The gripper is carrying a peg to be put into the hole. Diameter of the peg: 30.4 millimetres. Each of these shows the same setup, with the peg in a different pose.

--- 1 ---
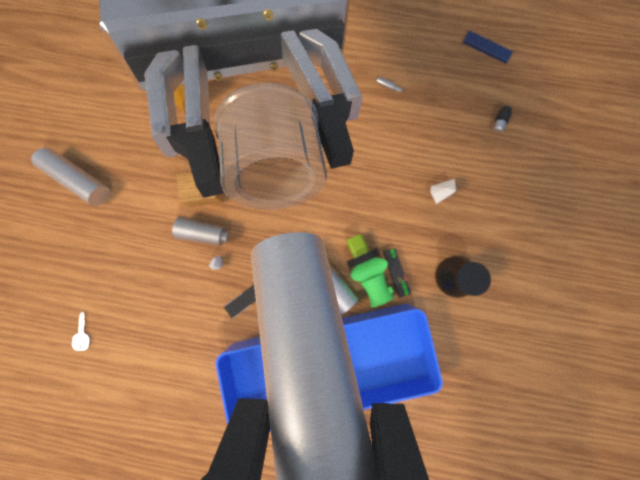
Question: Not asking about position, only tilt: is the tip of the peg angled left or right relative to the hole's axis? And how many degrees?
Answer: 2° left
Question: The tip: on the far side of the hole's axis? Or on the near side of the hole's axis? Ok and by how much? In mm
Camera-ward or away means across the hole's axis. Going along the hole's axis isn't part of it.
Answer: 3 mm to the far side
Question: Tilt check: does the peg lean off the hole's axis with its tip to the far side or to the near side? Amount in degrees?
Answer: 4° to the far side
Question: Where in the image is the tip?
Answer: [288, 250]
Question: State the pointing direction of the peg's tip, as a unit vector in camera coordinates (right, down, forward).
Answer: [-0.20, -0.88, 0.43]

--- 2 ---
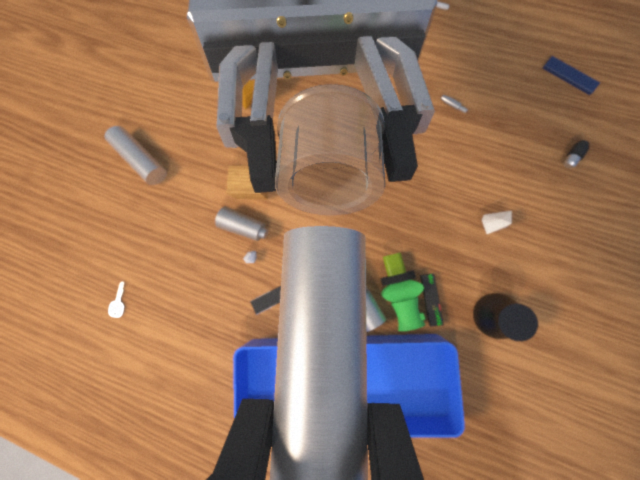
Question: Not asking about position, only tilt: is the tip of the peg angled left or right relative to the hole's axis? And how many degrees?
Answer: 0°
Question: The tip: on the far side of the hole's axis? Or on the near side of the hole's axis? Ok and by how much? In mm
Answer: 5 mm to the near side
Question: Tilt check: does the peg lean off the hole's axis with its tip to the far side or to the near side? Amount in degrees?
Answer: 10° to the near side
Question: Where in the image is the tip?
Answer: [324, 237]
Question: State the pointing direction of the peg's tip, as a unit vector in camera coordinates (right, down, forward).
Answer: [0.03, -0.97, 0.24]

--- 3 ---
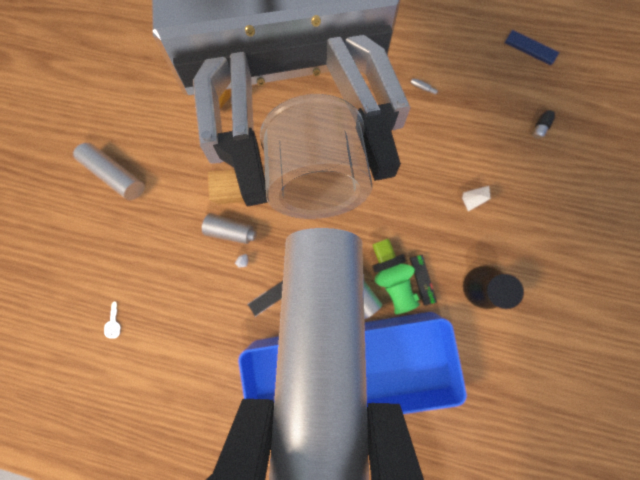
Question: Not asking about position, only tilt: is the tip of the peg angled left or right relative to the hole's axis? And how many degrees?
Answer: 7° right
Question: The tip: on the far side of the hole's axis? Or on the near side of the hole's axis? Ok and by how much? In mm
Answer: 3 mm to the near side
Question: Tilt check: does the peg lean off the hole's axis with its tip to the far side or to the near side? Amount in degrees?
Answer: 0°
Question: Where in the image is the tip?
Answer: [323, 243]
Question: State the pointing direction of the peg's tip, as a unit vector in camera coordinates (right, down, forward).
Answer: [0.02, -0.93, 0.36]

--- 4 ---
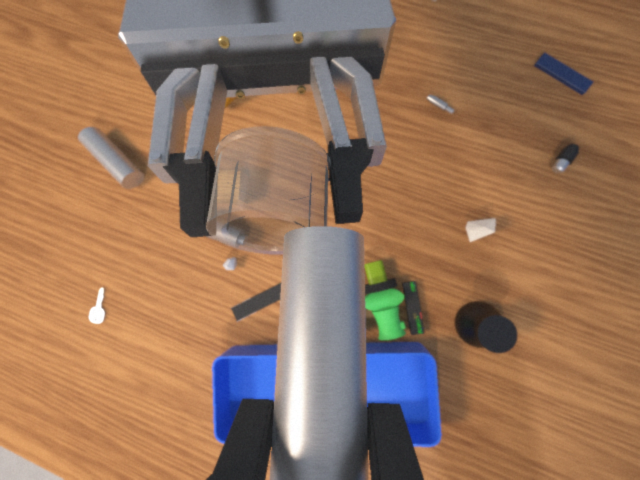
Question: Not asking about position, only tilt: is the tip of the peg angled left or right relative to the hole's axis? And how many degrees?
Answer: 1° left
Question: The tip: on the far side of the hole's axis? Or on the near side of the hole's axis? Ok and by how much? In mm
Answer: 5 mm to the near side
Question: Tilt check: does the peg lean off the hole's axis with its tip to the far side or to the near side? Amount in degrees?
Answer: 5° to the near side
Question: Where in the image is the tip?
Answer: [323, 239]
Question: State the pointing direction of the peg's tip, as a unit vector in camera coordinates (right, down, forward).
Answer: [0.02, -0.96, 0.27]

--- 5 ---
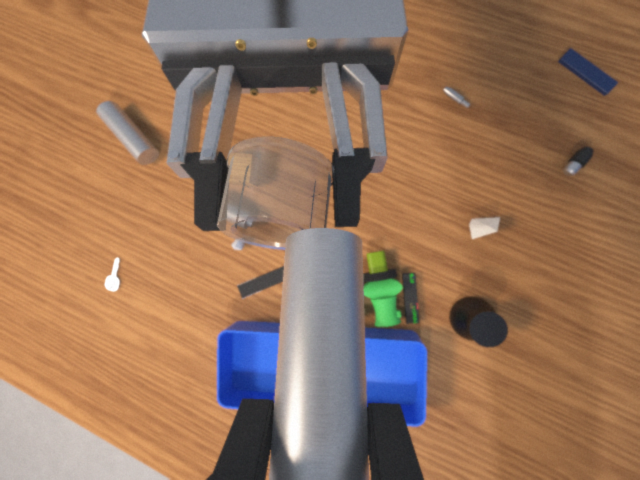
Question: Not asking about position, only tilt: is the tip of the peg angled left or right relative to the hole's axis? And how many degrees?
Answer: 4° left
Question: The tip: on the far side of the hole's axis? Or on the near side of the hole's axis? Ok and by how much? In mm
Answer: 12 mm to the near side
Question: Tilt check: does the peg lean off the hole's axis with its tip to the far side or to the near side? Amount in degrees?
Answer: 5° to the far side
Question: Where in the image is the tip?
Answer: [323, 243]
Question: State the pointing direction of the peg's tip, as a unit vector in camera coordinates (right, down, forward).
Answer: [0.02, -0.93, 0.36]

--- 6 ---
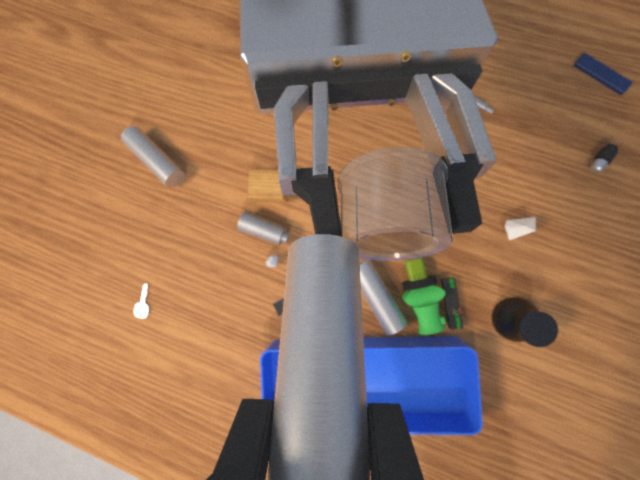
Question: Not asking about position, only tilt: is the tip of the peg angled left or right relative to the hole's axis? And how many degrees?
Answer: 1° left
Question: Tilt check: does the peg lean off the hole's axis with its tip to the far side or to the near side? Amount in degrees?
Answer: 11° to the far side
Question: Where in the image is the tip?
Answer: [323, 252]
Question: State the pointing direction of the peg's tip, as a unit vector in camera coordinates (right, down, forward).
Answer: [0.03, -0.86, 0.51]

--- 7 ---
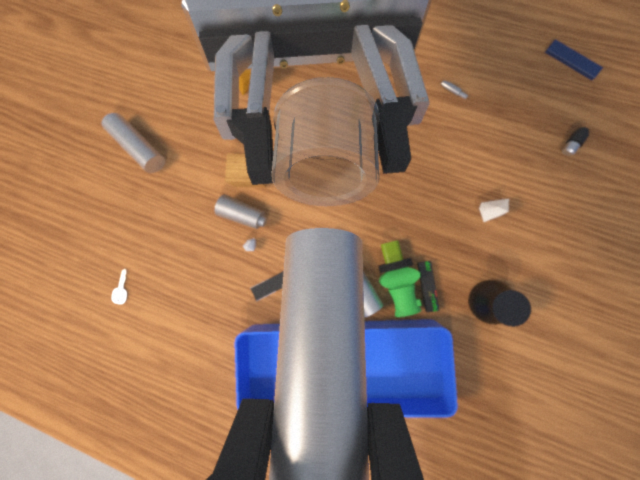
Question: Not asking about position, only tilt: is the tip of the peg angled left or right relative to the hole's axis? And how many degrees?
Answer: 0°
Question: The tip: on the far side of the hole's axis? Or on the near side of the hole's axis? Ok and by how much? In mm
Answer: 0 mm
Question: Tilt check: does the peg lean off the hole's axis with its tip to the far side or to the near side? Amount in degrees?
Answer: 0°
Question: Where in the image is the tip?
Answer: [323, 243]
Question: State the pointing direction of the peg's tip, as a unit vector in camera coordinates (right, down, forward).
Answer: [0.02, -0.93, 0.36]

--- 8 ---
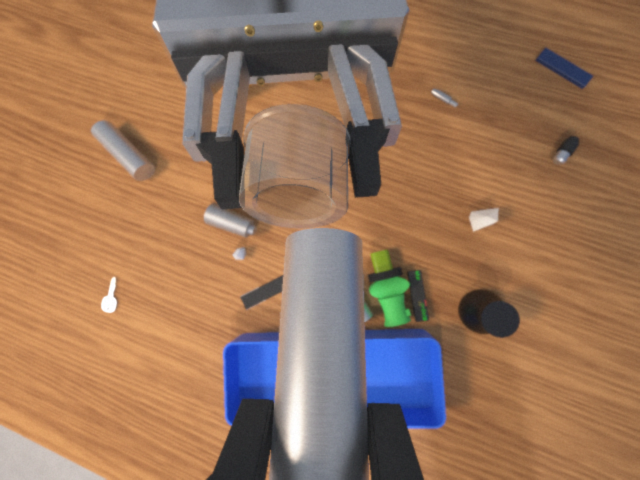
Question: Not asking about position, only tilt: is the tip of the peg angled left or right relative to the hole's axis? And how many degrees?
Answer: 0°
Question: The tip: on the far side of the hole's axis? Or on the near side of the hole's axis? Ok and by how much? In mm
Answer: 3 mm to the near side
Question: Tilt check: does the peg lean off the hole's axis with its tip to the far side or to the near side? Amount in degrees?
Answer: 0°
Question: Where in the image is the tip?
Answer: [323, 243]
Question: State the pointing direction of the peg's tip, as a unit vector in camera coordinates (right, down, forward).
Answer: [0.02, -0.93, 0.36]
